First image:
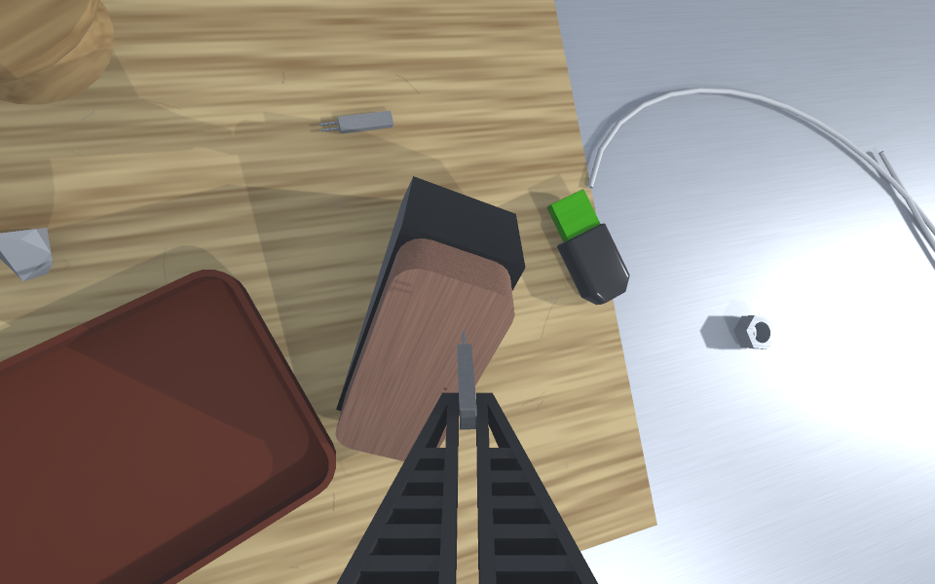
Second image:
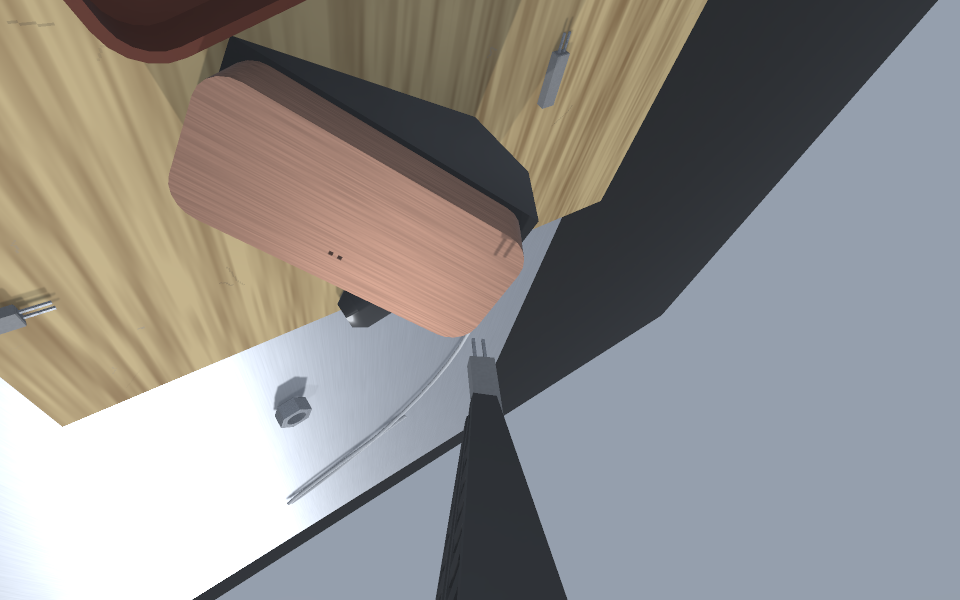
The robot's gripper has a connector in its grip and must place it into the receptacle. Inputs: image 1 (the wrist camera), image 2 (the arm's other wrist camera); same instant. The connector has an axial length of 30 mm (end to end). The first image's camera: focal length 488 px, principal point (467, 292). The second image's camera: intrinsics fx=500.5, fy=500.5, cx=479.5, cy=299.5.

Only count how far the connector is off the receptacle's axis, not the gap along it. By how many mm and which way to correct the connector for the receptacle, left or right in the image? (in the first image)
5.3 mm left
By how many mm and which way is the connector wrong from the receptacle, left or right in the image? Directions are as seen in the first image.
5.3 mm right
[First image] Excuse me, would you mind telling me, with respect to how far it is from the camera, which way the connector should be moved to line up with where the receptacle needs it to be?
Farther from the camera
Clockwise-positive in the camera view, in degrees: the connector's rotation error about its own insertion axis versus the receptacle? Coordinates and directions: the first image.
-21.6°
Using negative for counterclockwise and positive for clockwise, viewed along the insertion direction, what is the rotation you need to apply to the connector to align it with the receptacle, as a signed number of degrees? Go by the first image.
+21.6°
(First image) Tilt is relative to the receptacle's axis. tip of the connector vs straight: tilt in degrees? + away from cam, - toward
+5.7°
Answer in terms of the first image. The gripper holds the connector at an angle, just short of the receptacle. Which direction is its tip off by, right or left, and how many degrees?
Left, 2.0 degrees
